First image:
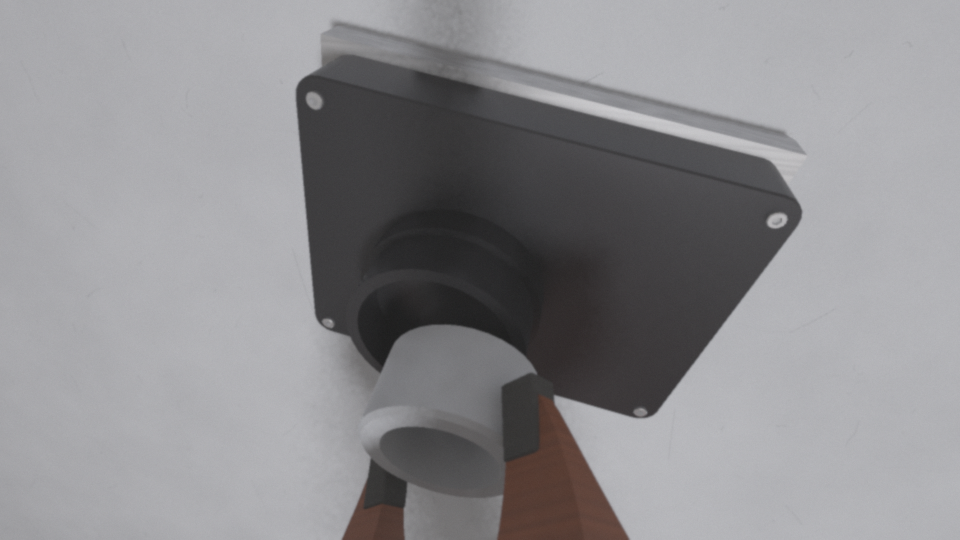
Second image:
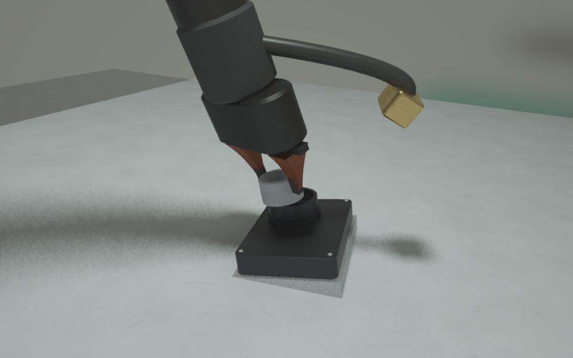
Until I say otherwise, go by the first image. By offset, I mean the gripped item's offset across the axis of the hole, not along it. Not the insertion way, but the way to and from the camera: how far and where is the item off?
5.5 mm too far from the camera
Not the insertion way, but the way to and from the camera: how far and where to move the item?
5.5 mm closer to the camera
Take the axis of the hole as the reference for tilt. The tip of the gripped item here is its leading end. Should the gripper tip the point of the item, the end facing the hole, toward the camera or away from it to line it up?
Away from it
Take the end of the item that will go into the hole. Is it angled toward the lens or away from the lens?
Toward the lens
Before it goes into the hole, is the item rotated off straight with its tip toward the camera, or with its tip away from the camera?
It's rotated with its tip toward the camera.
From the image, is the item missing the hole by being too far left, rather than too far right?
No
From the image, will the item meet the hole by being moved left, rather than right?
Yes
